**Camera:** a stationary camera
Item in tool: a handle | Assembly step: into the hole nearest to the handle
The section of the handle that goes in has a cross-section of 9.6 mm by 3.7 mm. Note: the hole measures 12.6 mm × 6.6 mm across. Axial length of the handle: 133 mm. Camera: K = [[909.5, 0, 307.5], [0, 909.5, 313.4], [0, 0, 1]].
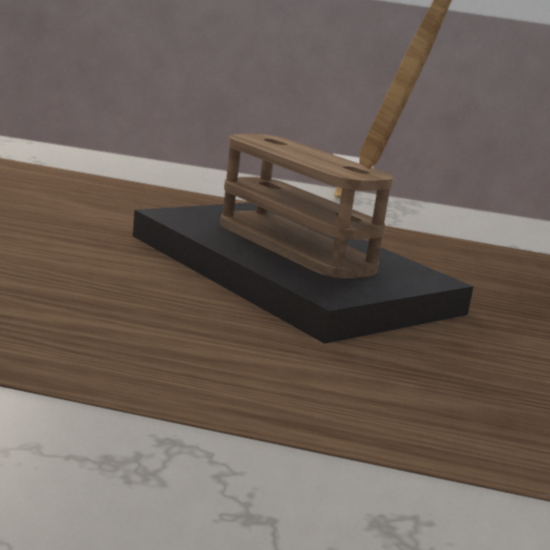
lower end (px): (364, 165)
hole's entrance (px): (356, 169)
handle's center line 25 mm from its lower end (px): (392, 106)
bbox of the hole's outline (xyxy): [342, 166, 369, 173]
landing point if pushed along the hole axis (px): (363, 171)

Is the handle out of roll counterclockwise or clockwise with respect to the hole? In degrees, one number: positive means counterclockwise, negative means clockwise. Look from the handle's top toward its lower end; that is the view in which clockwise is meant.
1.2

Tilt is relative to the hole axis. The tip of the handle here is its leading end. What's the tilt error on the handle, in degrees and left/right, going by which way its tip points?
16.4° left

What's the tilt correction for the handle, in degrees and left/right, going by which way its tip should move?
16.4° right
